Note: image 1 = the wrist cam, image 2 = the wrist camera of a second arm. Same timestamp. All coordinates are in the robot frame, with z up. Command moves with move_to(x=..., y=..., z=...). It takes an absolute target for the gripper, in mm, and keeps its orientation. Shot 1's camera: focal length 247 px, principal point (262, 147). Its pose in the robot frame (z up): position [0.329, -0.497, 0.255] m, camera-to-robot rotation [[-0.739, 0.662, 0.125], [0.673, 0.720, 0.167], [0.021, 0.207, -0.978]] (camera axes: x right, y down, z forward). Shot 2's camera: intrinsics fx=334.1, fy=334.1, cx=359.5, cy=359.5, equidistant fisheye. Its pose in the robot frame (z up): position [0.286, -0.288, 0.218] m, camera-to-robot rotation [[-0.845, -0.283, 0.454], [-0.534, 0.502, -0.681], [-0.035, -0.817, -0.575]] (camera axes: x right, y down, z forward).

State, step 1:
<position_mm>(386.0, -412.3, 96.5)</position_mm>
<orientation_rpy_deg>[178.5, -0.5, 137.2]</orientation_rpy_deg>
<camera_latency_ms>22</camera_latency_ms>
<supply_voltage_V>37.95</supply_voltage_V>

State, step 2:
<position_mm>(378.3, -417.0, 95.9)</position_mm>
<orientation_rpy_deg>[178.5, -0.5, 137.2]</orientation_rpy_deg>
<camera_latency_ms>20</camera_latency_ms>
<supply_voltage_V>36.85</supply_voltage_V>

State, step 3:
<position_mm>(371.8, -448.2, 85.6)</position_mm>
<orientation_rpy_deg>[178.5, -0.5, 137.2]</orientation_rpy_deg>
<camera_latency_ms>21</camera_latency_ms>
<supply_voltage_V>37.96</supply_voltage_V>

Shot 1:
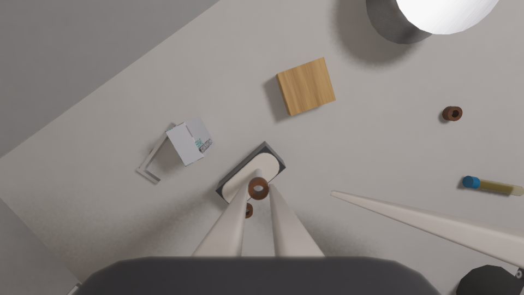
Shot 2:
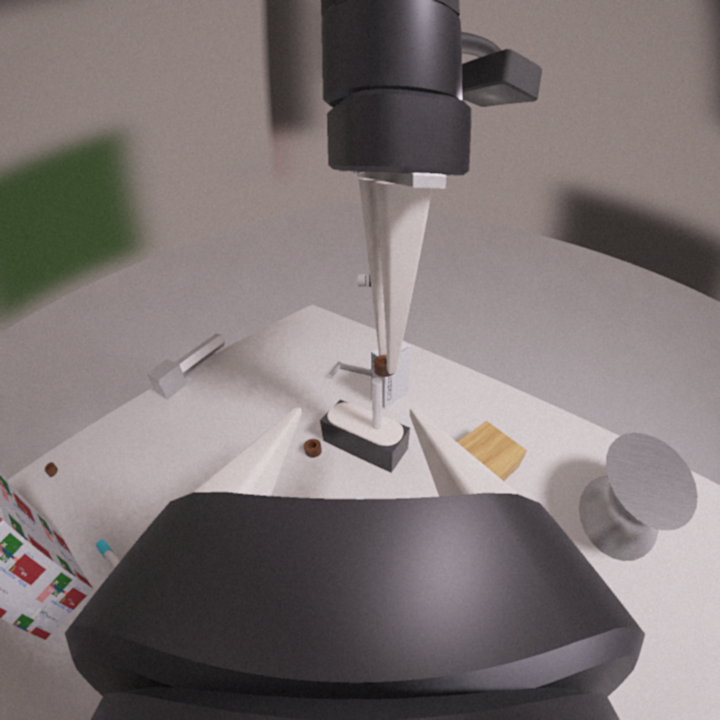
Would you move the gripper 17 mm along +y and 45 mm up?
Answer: move_to(x=371.8, y=-431.2, z=130.6)

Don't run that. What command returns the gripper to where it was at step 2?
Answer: move_to(x=378.3, y=-417.0, z=95.9)

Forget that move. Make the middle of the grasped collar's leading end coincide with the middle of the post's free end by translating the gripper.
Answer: move_to(x=375.4, y=-443.8, z=78.4)
